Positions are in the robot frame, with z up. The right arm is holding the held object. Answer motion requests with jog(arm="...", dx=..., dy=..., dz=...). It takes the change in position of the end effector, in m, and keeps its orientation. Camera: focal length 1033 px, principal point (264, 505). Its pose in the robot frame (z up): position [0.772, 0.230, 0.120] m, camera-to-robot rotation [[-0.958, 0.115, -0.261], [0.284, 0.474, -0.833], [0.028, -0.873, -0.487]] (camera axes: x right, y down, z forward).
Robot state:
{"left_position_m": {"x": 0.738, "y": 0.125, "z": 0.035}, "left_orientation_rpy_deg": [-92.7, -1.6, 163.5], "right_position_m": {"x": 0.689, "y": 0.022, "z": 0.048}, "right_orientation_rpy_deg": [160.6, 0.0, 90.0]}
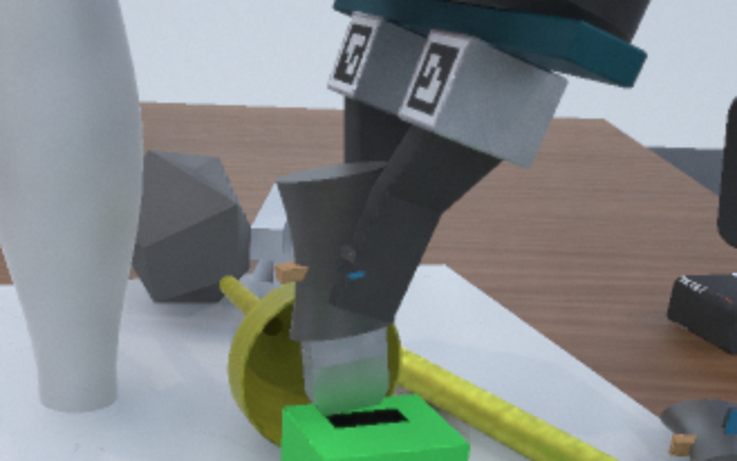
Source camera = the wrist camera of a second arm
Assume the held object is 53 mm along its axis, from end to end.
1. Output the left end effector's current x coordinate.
0.738 m
